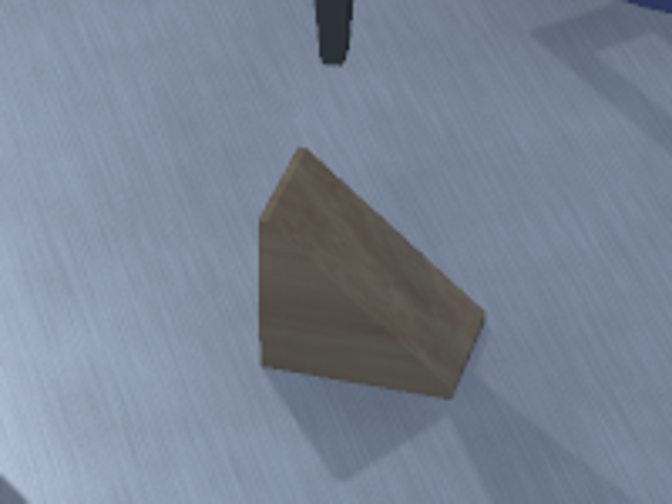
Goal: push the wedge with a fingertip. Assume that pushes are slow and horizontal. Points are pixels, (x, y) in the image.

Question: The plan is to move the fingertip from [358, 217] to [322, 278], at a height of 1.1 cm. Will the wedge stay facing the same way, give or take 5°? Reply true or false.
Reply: false
